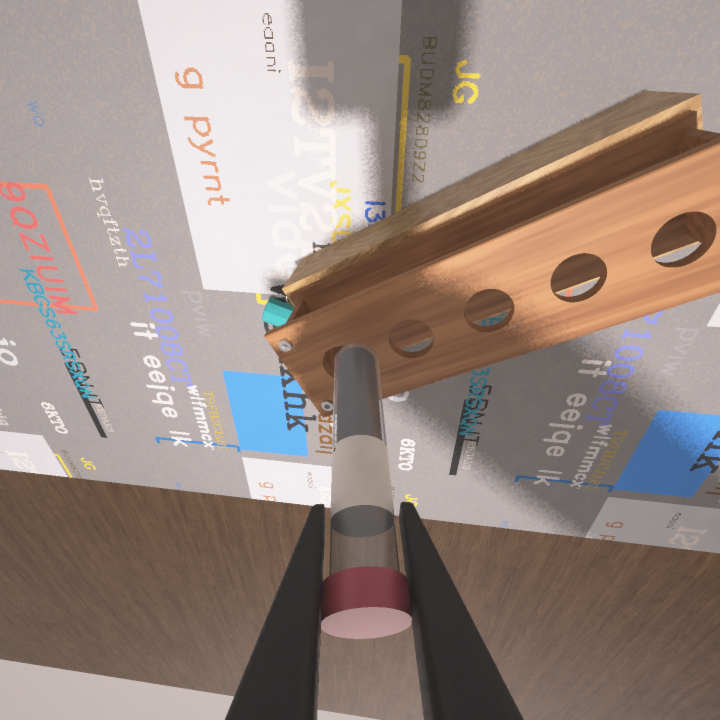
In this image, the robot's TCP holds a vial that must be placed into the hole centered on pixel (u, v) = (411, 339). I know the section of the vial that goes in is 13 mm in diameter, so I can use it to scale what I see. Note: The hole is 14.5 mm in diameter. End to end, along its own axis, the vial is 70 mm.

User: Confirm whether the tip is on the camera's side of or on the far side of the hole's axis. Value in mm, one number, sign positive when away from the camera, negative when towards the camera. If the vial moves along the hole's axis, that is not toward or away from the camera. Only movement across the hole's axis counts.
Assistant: 2.5

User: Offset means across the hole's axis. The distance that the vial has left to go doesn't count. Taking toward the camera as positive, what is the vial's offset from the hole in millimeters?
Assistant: -2.5 mm

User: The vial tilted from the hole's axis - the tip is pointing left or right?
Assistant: Left

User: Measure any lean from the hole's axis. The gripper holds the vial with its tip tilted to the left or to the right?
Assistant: The tip is tilted to the left.

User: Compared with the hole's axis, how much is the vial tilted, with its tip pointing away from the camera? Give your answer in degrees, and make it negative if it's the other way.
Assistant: -5

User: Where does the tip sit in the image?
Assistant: x=356, y=358

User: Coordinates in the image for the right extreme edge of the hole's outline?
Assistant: x=433, y=342

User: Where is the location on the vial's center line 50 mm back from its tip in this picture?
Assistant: x=362, y=515

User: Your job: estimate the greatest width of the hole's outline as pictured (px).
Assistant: 46 px

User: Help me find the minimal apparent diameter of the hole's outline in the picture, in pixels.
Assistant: 38 px

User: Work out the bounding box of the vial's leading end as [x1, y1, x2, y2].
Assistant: [336, 343, 375, 373]

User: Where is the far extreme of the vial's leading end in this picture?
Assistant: x=354, y=373

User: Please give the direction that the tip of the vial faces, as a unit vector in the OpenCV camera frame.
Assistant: [-0.05, -0.65, 0.76]

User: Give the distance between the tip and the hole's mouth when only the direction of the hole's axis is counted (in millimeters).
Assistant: 11.6 mm

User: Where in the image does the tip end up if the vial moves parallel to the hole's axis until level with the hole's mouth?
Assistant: x=361, y=338

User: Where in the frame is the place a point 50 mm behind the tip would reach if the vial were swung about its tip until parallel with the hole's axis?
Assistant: x=320, y=500

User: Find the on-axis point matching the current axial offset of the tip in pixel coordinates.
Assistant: x=410, y=360
